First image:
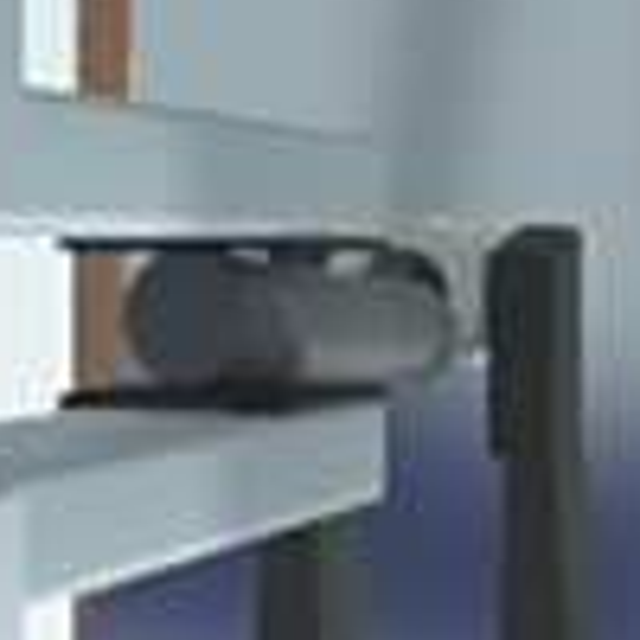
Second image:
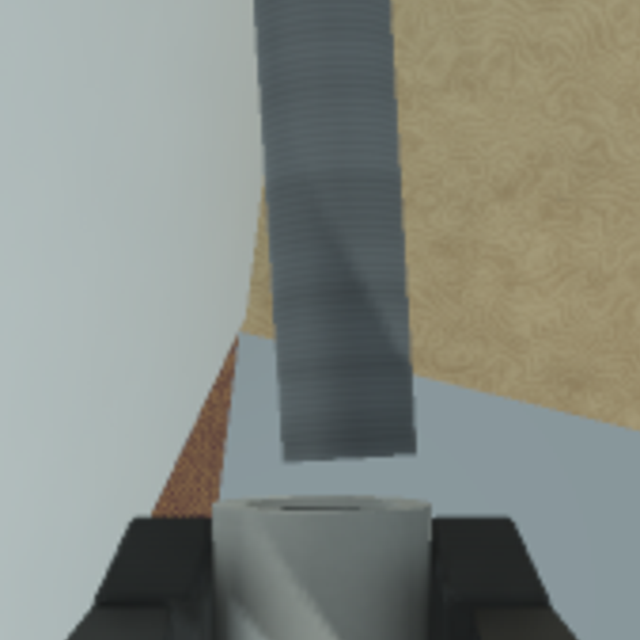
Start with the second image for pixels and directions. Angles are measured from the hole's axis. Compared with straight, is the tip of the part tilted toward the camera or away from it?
The tip is tilted 4° toward the camera.
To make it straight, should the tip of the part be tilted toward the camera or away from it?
The tip should be tilted 4° away from the camera.
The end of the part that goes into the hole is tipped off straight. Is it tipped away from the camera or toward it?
toward
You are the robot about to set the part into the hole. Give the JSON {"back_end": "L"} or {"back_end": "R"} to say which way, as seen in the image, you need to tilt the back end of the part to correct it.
{"back_end": "R"}
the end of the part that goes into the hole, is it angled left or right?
right
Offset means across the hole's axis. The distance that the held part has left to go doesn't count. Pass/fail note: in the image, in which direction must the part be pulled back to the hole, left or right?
Left
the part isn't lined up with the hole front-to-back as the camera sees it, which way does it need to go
back, away from the camera
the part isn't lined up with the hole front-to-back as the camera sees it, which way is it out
forward, toward the camera
